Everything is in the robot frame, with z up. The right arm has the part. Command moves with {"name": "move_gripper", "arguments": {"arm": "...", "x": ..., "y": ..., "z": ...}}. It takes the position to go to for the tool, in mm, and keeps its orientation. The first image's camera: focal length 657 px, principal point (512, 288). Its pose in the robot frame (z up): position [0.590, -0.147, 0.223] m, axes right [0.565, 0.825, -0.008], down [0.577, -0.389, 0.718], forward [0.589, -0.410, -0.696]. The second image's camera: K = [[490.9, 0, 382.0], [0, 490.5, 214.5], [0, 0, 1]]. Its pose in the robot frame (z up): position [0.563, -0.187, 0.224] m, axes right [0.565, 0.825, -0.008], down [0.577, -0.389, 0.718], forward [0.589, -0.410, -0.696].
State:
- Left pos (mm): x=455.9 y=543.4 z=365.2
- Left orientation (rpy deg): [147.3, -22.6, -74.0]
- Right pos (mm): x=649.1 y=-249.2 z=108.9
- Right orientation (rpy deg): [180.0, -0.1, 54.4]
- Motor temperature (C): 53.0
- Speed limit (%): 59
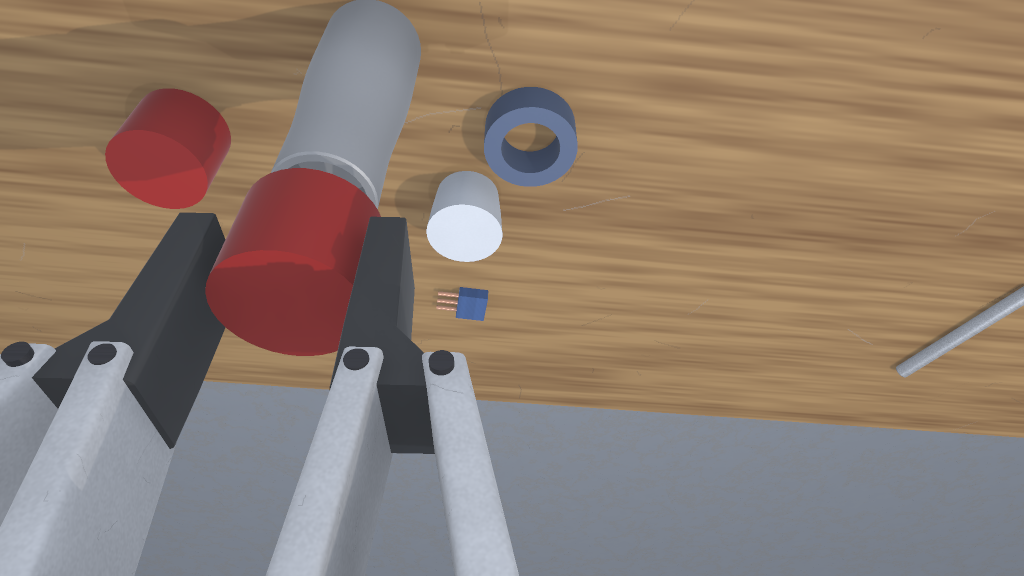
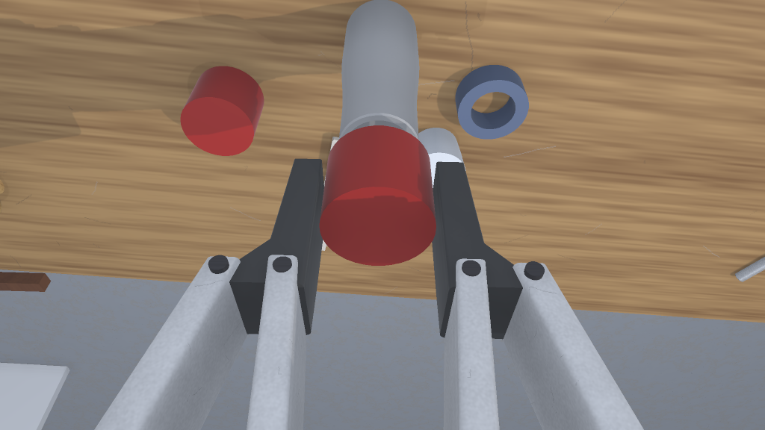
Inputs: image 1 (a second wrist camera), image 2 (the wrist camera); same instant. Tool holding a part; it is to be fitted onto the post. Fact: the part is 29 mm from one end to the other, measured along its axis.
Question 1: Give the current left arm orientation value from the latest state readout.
[147.3, -22.6, -74.0]

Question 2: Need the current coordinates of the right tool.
x=649.1 y=-249.2 z=108.9

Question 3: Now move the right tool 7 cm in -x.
{"name": "move_gripper", "arguments": {"arm": "right", "x": 579.1, "y": -249.2, "z": 108.9}}
